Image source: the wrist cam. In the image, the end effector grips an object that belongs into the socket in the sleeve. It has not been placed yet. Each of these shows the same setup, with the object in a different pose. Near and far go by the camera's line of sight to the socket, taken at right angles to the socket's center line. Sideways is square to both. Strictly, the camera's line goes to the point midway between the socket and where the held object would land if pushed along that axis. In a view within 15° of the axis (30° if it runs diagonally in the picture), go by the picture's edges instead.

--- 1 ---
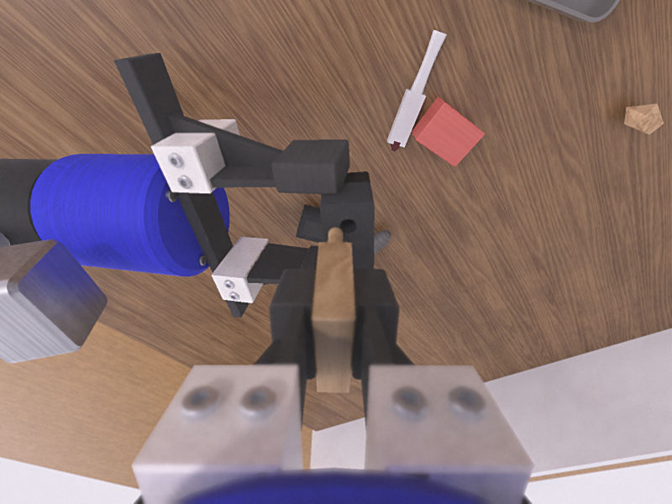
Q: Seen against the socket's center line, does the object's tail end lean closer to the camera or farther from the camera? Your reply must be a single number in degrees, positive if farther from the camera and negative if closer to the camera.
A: 0.0
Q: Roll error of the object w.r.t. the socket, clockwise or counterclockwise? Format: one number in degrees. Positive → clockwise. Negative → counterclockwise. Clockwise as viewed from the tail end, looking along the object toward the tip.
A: 4.7
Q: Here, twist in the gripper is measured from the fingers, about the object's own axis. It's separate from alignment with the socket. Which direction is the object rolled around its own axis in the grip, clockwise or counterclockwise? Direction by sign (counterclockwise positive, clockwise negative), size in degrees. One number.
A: 0.0

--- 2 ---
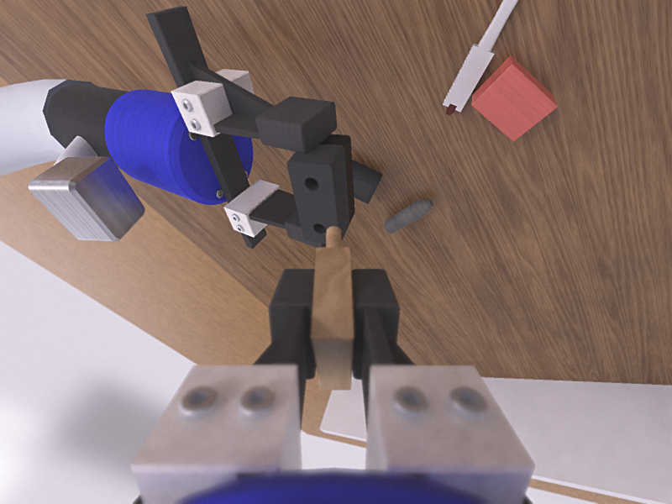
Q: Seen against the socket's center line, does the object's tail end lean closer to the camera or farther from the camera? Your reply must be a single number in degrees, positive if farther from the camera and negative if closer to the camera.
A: -7.7
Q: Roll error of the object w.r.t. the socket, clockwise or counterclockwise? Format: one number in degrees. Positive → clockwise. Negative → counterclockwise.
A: 4.2
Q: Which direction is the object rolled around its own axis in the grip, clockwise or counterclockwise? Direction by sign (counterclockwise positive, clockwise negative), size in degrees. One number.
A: 1.5

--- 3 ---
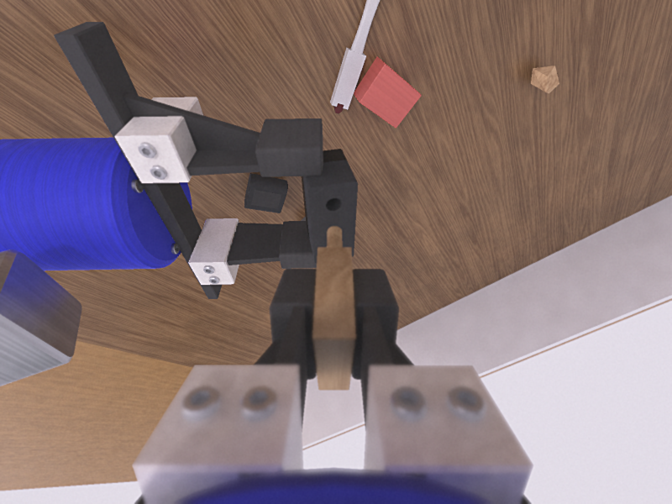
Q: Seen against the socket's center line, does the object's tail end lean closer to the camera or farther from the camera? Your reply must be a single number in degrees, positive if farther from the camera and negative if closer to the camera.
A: -2.8
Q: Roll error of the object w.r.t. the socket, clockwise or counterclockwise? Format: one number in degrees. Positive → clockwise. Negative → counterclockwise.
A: 0.7
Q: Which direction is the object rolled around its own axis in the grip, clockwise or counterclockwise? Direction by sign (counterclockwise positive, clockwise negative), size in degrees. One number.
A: 0.0

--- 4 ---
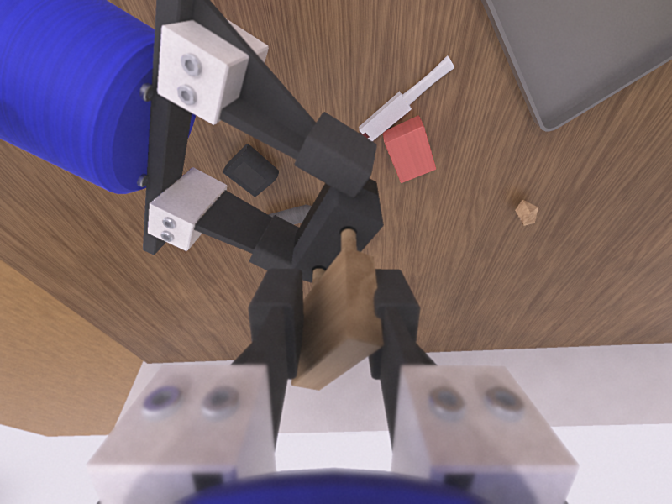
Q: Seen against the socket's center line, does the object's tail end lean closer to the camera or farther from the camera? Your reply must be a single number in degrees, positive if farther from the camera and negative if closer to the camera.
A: -0.6
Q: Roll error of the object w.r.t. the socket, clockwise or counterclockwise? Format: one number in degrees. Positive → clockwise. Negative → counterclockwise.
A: 0.0
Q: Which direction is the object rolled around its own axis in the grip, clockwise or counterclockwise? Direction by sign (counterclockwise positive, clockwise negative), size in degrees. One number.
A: -27.1

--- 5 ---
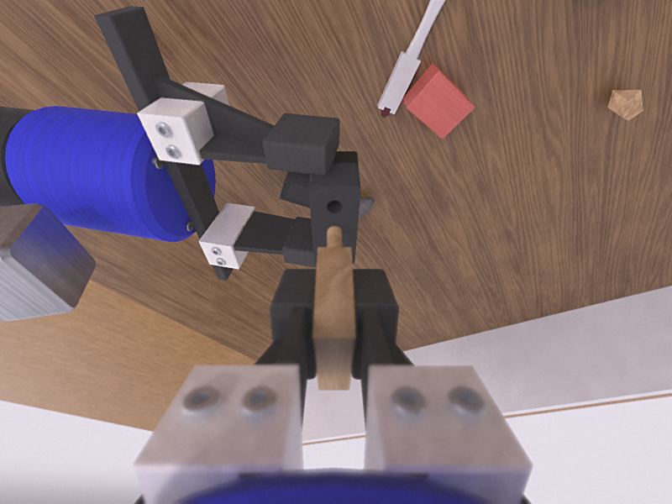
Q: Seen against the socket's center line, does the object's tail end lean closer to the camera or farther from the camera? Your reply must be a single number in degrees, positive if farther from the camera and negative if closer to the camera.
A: 0.0
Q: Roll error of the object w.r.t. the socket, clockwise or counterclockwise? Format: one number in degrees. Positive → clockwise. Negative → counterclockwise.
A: 0.0
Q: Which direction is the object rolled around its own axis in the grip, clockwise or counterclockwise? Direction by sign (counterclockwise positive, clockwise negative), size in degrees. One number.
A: 0.0

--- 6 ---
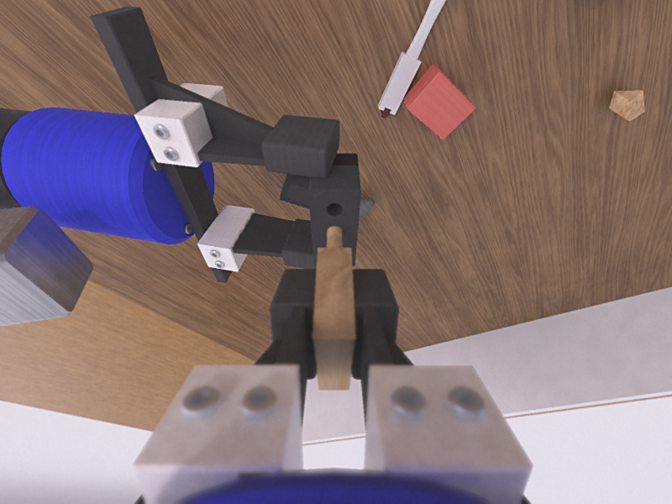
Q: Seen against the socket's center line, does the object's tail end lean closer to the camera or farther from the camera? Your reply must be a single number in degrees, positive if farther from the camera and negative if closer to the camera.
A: 0.4
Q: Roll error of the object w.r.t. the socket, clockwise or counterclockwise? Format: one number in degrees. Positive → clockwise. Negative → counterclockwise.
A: 0.0
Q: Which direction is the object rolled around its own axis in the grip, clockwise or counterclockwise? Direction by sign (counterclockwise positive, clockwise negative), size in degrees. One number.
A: 0.0
